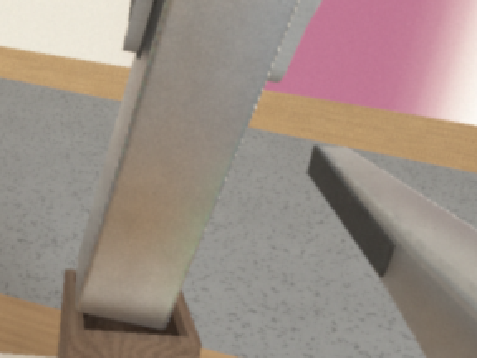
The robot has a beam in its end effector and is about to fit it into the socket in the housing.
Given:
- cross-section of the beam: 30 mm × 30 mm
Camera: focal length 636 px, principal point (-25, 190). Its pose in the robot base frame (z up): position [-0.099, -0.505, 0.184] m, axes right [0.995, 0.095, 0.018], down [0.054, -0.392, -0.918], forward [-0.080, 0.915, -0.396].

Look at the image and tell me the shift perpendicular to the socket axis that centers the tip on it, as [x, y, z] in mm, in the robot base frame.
[3.0, -1.1, 0.0]

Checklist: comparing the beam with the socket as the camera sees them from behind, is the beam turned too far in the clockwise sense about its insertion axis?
Yes

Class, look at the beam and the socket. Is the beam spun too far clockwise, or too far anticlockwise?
clockwise

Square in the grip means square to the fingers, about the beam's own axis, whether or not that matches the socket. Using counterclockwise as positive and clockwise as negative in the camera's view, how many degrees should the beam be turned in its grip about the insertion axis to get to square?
-4°

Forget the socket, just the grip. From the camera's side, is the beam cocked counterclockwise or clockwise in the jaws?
counterclockwise

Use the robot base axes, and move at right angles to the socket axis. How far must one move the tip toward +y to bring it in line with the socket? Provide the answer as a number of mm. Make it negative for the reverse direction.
-1.1

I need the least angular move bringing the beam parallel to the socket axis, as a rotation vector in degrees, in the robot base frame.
[-9, -7, 0]

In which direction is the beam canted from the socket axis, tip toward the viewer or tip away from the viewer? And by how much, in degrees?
Away, 8 deg

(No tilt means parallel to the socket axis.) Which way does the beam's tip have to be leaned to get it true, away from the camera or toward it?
Toward

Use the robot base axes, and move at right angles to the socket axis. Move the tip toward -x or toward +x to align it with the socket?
+x

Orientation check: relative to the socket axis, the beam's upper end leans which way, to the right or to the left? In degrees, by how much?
Right, 9 deg

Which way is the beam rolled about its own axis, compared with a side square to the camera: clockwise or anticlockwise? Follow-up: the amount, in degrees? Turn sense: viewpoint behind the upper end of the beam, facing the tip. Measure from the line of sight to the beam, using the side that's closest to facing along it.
Anticlockwise, 13 deg
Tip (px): (119, 290)
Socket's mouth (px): (127, 303)
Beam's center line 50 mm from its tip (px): (161, 165)
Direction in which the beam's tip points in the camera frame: [-0.13, 0.83, 0.54]
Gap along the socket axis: 4.3 mm
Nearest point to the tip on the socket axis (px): (128, 292)
